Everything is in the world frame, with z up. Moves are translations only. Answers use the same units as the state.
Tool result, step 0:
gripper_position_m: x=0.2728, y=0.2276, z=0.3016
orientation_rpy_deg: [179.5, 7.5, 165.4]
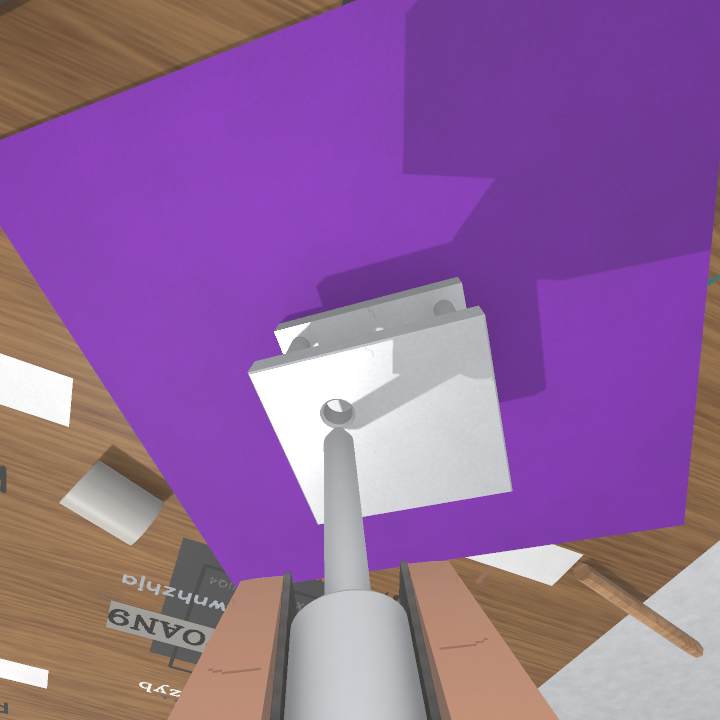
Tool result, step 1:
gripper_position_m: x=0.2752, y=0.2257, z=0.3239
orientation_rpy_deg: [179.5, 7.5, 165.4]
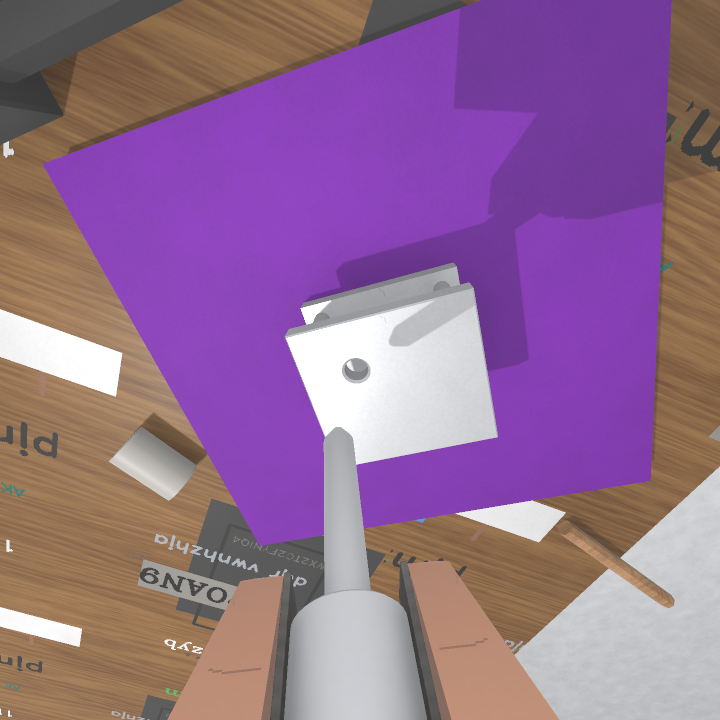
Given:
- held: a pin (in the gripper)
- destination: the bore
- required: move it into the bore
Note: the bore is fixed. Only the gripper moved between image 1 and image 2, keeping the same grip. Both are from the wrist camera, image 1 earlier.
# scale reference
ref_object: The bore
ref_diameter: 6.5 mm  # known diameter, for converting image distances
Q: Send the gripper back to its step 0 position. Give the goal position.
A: x=0.2728, y=0.2276, z=0.3016
